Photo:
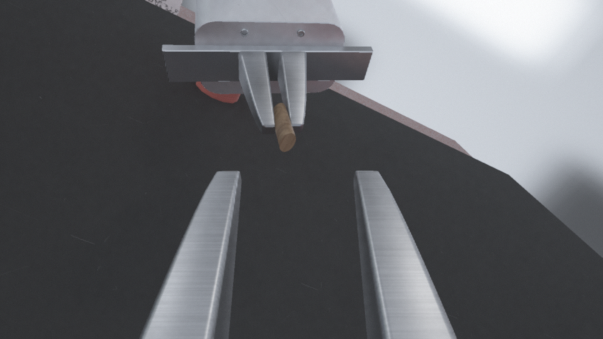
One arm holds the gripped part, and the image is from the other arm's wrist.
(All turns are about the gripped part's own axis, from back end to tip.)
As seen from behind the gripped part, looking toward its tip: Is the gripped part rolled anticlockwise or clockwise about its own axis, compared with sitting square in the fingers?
Anticlockwise
